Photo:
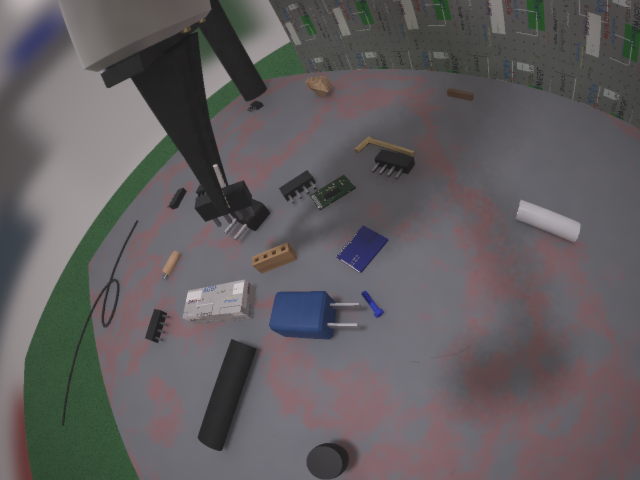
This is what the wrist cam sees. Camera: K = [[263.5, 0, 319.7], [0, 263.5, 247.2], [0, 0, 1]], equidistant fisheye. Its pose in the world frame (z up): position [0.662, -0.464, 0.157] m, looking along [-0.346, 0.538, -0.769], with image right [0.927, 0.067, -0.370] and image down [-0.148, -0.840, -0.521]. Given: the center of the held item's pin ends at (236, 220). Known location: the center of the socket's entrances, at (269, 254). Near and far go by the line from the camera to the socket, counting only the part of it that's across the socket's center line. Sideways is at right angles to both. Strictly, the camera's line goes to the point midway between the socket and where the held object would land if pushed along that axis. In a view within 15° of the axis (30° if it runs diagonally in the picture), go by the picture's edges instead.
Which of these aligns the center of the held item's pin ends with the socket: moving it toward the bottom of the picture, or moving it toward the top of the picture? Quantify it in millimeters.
0 mm

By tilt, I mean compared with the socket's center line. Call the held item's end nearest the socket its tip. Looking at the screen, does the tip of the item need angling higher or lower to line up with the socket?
Higher

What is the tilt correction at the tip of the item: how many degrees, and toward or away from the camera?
9° toward the camera

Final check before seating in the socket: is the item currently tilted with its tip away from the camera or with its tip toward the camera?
It is tilted with its tip 9° away from the camera.

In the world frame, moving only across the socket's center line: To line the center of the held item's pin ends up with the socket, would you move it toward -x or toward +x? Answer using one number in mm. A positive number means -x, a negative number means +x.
0

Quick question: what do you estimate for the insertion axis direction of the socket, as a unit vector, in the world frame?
[0.00, 0.00, -1.00]

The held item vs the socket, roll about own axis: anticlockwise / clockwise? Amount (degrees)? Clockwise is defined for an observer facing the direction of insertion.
1° anticlockwise

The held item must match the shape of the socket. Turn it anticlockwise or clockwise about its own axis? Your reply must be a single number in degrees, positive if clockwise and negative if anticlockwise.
1

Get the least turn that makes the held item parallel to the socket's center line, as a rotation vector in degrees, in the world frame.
[-1, -12, 0]
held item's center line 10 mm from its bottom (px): (229, 210)
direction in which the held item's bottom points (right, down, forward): [0.17, 0.52, 0.84]
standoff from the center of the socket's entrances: 44 mm
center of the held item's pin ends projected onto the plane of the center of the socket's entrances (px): (269, 254)
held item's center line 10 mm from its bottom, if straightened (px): (227, 210)
